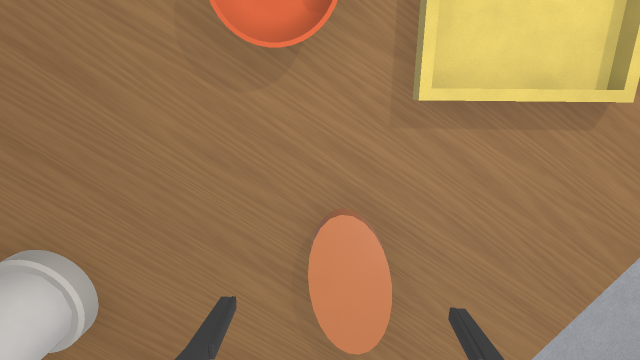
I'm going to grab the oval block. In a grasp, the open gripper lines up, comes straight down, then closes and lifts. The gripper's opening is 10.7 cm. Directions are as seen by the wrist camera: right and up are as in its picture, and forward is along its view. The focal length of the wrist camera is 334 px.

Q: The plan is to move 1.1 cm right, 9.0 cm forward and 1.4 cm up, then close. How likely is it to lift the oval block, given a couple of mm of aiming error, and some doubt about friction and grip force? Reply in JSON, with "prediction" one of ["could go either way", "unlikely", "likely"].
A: {"prediction": "could go either way"}

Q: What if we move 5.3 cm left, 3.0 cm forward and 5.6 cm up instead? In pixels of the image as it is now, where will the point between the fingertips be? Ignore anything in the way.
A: [248, 194]

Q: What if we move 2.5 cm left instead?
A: [291, 307]
